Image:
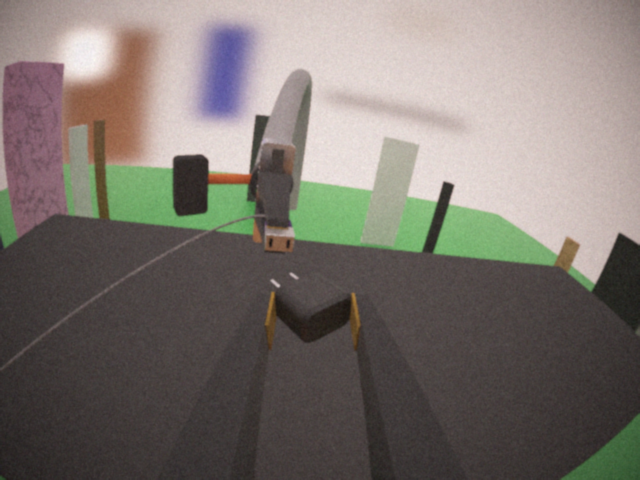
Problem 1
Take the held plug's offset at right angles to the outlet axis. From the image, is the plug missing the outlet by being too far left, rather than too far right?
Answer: Yes

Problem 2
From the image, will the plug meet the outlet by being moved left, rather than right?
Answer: No

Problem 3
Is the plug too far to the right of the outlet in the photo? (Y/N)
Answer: N

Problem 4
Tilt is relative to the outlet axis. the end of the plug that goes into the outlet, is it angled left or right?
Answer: left

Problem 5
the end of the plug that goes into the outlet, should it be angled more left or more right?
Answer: right

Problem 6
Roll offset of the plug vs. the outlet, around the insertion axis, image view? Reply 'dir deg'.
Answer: ccw 8

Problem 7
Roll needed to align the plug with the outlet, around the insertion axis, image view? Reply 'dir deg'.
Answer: cw 8

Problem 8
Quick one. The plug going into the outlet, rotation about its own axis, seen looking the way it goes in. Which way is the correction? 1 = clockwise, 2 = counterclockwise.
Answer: 1
